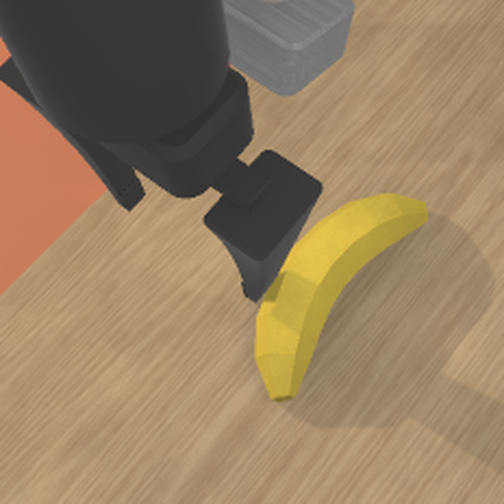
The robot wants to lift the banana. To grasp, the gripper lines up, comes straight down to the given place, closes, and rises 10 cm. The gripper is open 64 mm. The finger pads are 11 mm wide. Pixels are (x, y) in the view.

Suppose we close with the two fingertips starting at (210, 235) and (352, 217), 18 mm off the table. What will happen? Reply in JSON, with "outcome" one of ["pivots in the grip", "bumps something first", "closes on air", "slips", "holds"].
{"outcome": "bumps something first"}
